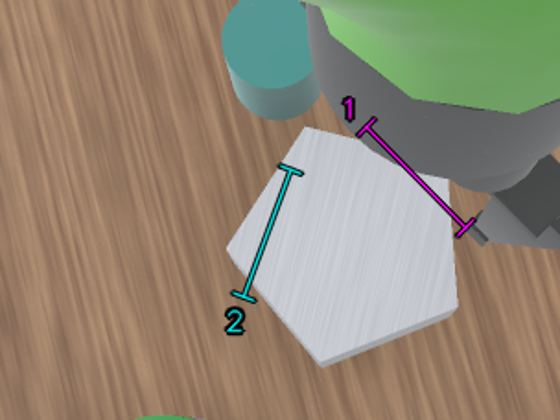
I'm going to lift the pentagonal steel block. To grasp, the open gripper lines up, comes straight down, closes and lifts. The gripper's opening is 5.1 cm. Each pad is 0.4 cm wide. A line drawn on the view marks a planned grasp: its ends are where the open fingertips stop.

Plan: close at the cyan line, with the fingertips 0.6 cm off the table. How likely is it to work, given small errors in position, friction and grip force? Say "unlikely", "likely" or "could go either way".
unlikely
